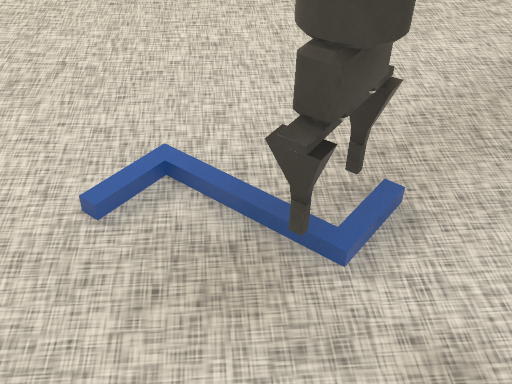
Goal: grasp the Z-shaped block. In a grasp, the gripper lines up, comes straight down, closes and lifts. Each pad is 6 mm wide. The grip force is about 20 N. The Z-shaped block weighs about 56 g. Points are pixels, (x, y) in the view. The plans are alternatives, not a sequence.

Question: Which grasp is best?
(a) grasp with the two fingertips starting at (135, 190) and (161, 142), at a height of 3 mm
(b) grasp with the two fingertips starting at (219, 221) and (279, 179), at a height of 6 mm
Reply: (b)

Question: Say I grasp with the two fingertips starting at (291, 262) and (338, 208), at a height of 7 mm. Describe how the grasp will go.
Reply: It's held firmly, and lifts cleanly.

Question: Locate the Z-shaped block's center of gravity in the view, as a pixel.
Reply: (245, 198)

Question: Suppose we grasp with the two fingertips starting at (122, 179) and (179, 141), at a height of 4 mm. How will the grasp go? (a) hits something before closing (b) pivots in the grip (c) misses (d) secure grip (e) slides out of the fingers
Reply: a

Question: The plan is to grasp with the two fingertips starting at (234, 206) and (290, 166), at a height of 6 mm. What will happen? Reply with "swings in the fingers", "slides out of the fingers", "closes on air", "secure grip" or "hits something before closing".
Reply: secure grip

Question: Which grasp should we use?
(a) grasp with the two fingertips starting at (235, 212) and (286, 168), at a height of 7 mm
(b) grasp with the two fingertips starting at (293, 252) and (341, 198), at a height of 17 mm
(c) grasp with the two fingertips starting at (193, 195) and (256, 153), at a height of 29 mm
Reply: (a)

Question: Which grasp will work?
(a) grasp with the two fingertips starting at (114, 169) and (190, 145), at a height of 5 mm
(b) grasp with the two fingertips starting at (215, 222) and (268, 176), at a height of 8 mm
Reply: (b)

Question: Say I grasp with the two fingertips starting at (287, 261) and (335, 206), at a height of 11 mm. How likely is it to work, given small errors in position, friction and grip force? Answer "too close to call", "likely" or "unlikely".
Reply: too close to call
